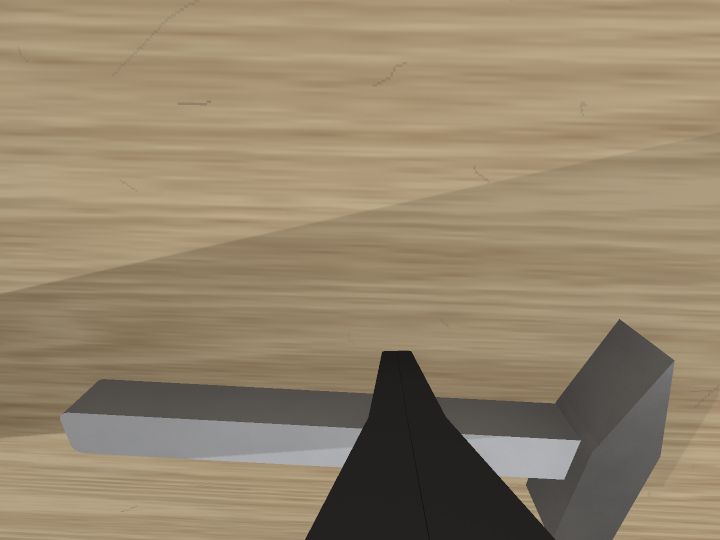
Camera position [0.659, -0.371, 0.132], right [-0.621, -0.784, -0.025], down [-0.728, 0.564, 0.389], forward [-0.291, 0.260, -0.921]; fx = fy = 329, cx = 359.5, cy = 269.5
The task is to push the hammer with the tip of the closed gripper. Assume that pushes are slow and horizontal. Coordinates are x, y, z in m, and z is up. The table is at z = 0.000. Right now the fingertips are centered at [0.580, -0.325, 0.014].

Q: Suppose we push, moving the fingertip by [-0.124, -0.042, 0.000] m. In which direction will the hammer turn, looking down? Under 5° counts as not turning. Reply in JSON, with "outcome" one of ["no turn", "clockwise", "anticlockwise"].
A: {"outcome": "no turn"}

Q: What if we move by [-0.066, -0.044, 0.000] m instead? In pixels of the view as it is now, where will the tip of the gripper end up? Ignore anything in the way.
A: [557, 400]

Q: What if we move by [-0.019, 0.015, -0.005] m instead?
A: [393, 390]

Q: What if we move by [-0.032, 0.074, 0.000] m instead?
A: [318, 464]
